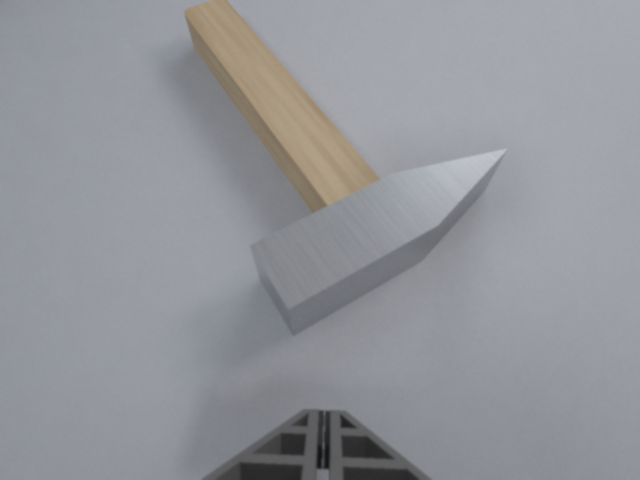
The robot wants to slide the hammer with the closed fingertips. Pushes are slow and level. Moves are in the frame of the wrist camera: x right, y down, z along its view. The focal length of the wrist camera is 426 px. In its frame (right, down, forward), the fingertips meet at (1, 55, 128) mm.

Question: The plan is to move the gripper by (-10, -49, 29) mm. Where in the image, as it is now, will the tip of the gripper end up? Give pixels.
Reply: (297, 254)

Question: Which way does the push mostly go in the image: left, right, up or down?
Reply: up

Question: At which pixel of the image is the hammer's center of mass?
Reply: (360, 224)

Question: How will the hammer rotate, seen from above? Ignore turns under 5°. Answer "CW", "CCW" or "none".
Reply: CW

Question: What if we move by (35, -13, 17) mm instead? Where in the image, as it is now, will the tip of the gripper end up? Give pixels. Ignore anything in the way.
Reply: (425, 361)
